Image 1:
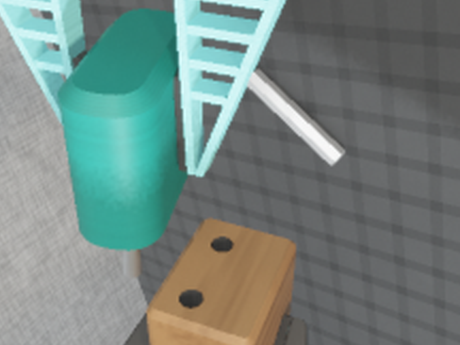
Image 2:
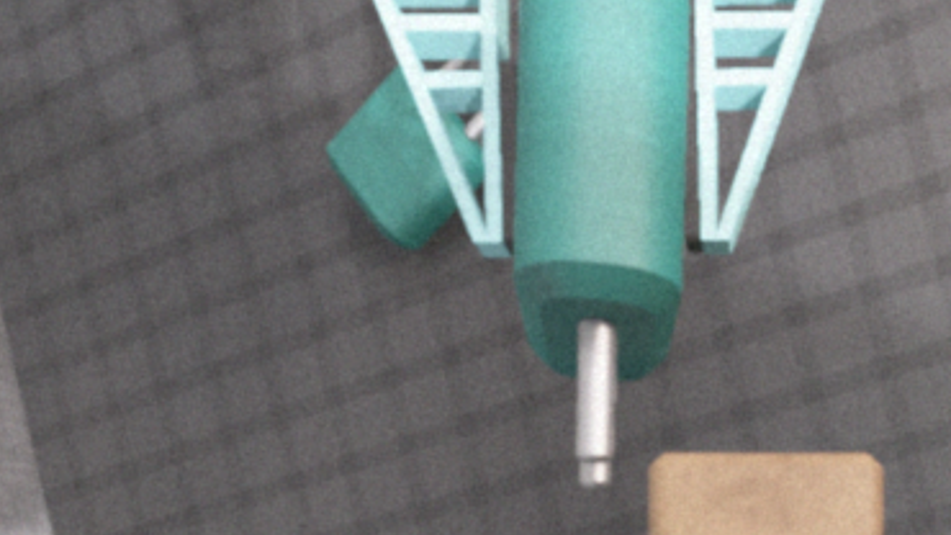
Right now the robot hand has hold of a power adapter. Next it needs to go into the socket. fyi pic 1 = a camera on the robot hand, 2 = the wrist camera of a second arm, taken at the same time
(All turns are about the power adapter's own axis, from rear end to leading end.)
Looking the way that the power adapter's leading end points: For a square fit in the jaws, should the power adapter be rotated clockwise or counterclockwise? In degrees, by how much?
9 degrees clockwise

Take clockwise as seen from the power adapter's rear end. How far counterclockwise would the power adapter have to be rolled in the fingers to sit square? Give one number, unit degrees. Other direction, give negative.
-9

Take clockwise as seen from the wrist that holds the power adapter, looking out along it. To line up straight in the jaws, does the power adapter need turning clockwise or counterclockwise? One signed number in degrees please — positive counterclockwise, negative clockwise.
-9
